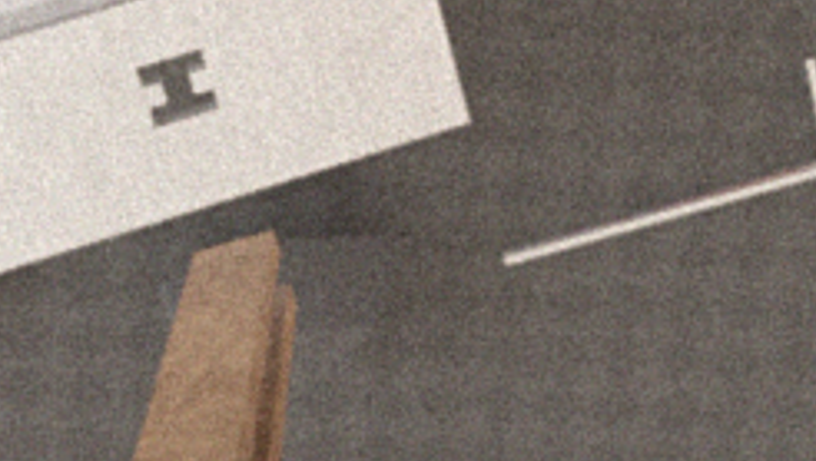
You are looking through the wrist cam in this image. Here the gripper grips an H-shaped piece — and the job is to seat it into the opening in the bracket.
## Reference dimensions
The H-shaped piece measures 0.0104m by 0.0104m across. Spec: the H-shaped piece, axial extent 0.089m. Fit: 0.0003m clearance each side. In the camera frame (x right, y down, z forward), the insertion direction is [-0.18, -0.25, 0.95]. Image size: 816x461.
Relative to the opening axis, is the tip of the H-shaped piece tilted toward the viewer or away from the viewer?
Away
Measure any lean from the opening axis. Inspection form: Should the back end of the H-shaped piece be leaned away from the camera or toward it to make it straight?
The back end should be leaned 8° away from the camera.
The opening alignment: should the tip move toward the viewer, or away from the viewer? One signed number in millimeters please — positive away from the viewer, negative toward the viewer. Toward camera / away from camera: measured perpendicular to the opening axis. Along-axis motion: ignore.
-4.1
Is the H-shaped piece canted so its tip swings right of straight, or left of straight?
Right
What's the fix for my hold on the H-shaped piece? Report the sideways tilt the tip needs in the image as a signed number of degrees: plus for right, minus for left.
-8°
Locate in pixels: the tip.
(245, 279)
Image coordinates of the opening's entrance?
(177, 88)
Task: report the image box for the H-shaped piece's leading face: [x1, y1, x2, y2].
[196, 233, 294, 325]
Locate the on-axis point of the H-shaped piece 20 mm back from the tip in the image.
(233, 340)
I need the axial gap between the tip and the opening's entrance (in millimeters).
62.9
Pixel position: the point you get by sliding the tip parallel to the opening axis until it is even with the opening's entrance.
(211, 106)
